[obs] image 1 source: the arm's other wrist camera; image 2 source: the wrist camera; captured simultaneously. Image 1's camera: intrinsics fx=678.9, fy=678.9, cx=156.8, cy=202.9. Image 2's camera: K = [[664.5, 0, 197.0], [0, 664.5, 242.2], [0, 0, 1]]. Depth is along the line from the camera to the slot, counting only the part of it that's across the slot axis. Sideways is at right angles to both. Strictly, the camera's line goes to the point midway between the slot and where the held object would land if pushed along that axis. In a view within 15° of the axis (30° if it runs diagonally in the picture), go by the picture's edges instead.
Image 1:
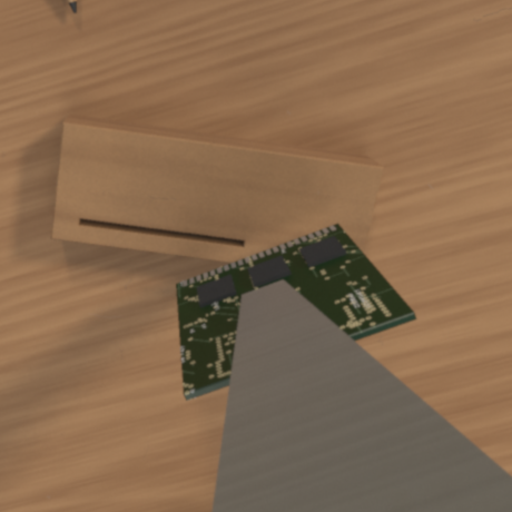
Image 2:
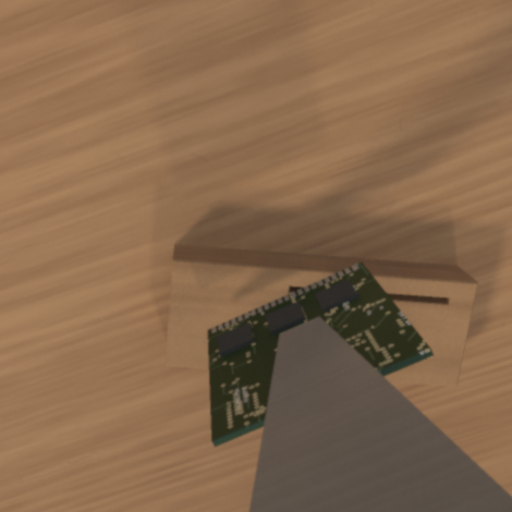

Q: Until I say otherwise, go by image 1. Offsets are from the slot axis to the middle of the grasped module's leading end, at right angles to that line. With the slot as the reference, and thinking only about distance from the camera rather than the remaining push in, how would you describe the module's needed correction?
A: Closer to the camera
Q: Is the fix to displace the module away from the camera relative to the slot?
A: No
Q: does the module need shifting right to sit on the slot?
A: no
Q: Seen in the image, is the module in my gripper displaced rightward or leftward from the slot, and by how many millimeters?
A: Rightward, 24.2 mm
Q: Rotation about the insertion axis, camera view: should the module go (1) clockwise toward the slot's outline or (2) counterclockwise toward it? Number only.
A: 1
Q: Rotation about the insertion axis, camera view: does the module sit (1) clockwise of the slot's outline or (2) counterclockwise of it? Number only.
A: 2
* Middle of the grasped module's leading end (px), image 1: (256, 256)
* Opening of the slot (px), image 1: (162, 233)
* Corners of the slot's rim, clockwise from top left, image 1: (79, 218), (244, 240), (243, 247), (79, 225)
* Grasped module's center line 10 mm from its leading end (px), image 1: (262, 269)
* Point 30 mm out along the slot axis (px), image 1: (162, 272)
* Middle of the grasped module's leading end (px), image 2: (284, 298)
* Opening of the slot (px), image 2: (369, 295)
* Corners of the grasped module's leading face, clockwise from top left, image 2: (208, 328), (360, 262), (362, 267), (211, 333)
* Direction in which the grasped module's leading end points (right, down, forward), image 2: [0.00, -0.27, 0.96]
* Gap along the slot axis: 8.4 mm
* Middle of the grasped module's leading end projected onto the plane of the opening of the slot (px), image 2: (280, 288)
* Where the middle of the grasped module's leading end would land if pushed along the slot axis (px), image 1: (252, 245)
